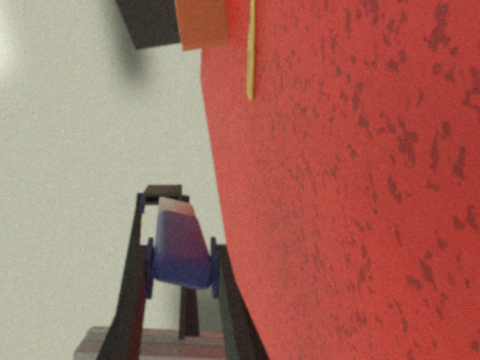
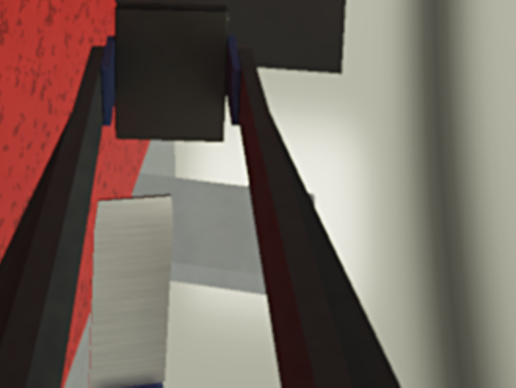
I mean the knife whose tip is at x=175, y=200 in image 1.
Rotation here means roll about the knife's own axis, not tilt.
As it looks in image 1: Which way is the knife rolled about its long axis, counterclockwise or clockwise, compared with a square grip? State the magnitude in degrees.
Clockwise, 14°

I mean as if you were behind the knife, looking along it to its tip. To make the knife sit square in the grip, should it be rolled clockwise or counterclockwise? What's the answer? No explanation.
Counterclockwise

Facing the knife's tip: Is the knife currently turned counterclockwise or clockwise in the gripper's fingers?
Counterclockwise
